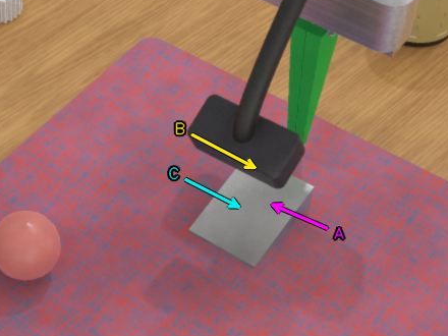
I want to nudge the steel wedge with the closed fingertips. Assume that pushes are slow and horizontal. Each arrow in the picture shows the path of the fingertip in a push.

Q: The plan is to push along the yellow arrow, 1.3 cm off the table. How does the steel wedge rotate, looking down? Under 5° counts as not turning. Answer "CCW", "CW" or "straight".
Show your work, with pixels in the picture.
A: The push goes from [192, 134] to [254, 167].
In the picture, it goes mostly right.
The center of mass is at [257, 204]. Projected to the push's height, it's at [258, 199].
The push's line passes above the center of mass.
Pushing right, above the center of mass, turns it clockwise.
Answer: CW
